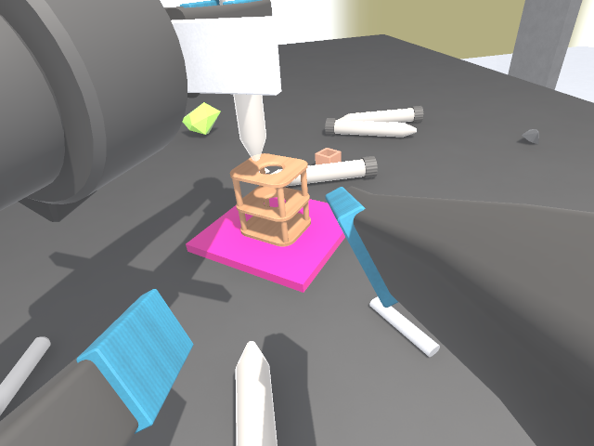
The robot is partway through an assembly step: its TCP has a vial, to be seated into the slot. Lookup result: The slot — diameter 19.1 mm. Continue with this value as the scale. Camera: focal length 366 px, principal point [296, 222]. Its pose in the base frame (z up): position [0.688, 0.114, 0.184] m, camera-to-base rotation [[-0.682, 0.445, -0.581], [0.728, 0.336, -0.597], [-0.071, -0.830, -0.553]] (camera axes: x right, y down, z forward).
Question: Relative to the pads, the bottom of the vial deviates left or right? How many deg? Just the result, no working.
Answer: 0 deg
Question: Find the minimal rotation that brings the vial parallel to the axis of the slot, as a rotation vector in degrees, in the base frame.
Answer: [0, 1, 0]
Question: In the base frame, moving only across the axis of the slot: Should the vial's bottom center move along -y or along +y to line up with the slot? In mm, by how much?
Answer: 6.9 mm -y
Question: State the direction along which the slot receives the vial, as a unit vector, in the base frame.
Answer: [0.00, 0.00, -1.00]
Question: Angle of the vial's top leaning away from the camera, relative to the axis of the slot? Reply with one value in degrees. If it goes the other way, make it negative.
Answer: 0
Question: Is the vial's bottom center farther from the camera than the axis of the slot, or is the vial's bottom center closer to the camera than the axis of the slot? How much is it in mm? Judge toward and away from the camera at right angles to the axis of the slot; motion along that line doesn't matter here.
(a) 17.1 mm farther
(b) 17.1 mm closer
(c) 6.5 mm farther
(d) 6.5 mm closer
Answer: b
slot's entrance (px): [270, 167]
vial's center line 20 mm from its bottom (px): [252, 132]
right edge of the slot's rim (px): [282, 166]
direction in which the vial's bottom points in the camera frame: [0.06, 0.83, 0.55]
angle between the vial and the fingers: 90 deg
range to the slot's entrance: 29.0 cm
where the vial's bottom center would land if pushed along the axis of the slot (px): [258, 178]
